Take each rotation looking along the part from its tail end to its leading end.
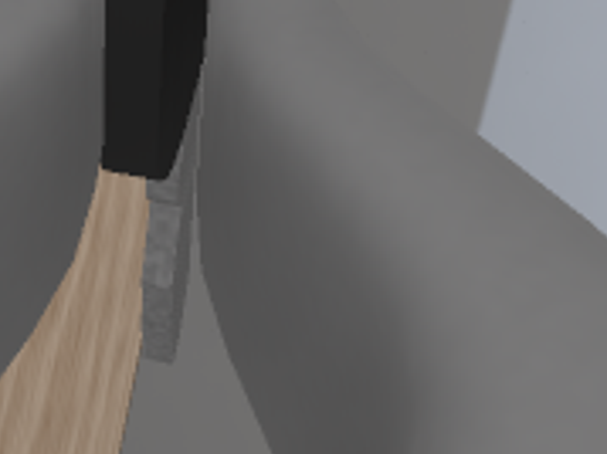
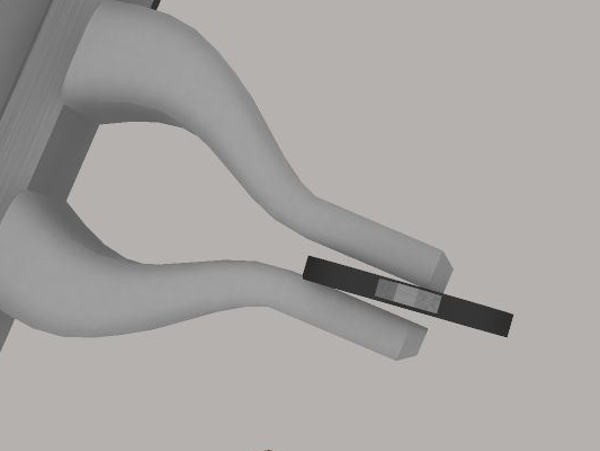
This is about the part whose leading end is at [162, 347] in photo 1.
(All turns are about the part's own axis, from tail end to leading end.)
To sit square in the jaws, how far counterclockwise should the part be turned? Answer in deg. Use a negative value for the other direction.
+7
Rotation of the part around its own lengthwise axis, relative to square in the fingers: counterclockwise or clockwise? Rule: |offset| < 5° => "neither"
clockwise
